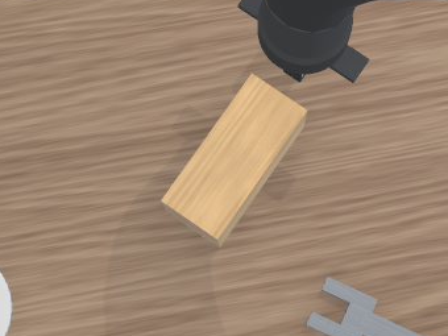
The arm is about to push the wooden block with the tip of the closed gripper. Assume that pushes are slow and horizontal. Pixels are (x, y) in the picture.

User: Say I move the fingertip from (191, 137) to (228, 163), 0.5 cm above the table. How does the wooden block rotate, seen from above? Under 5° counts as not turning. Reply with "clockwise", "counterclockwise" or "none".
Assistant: none
